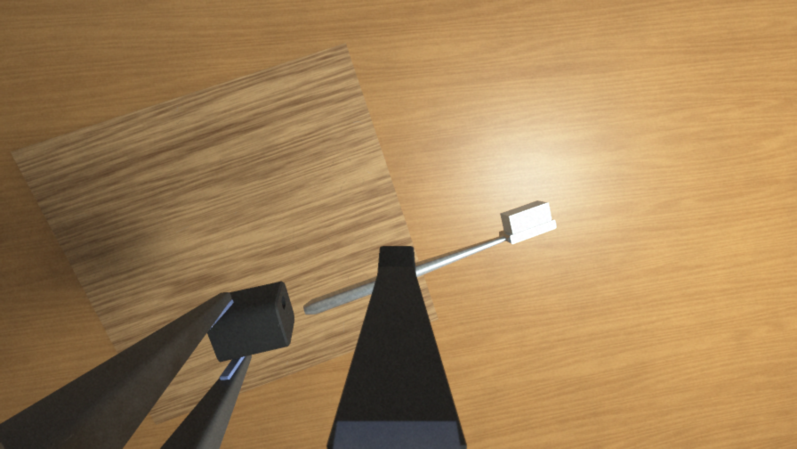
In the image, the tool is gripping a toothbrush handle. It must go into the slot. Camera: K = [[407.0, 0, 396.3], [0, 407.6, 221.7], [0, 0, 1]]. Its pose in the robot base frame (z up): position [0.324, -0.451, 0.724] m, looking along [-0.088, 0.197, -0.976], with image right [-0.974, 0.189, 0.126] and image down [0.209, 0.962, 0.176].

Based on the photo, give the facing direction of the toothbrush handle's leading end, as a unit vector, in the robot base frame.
[0.99, 0.09, 0.11]
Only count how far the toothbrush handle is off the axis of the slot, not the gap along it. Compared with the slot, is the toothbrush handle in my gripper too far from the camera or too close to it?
It's too close to the camera.
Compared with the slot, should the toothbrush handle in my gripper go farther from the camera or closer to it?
It should go farther from the camera.
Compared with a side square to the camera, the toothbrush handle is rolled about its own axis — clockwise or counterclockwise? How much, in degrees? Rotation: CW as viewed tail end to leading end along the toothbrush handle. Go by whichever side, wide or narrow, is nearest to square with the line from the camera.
21.2° counterclockwise
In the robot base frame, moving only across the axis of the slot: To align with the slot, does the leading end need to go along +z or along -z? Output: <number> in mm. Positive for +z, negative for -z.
-66.8
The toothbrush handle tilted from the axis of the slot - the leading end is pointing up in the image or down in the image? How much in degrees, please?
7.3° down
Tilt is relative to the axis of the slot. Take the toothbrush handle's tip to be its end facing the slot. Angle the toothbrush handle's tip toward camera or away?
away
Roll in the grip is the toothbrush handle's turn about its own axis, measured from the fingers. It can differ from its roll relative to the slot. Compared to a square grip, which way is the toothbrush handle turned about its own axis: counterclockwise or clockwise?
clockwise
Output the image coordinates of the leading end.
[304, 310]
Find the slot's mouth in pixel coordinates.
[283, 302]
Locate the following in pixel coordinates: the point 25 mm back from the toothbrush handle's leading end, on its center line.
[358, 290]
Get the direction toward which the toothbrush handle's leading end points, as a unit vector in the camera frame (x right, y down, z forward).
[-0.93, 0.31, -0.18]
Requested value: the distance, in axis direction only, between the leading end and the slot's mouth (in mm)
24.3
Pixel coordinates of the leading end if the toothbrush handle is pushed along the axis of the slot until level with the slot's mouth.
[249, 322]
